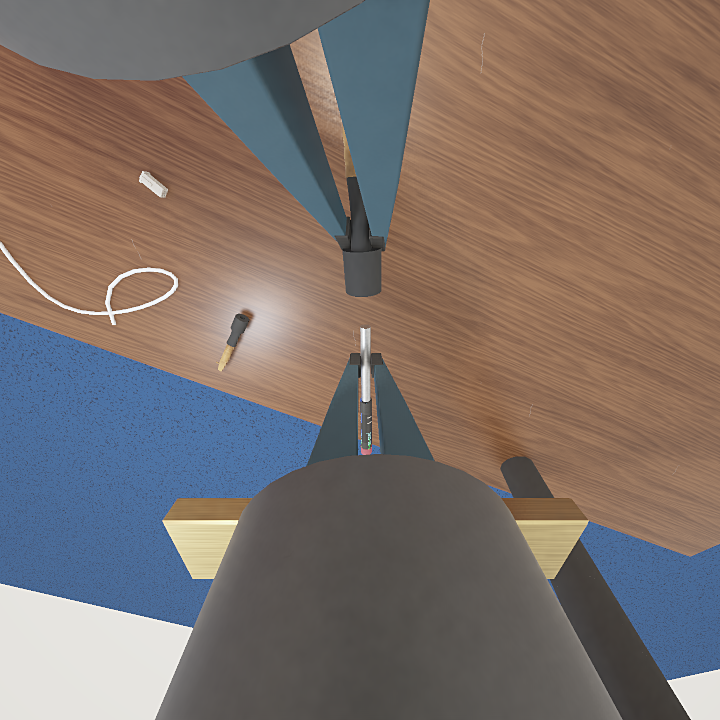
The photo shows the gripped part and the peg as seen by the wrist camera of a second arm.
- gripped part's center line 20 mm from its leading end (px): (361, 245)
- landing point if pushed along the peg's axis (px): (364, 328)
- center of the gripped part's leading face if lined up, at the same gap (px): (365, 289)
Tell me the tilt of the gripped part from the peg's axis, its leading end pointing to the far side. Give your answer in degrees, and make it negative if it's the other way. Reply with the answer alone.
1
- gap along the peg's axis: 19.1 mm
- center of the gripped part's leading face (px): (363, 291)
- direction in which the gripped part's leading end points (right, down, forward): [0.05, 0.84, 0.54]
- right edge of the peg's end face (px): (370, 326)
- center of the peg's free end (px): (365, 326)
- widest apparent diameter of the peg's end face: 11 px
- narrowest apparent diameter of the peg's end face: 5 px
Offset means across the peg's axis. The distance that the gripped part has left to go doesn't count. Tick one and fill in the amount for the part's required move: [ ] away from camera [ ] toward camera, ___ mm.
Away from camera, 1.9 mm
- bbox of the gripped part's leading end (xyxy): [345, 285, 381, 297]
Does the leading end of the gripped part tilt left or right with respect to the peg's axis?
right
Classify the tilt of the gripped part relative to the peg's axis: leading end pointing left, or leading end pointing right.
right
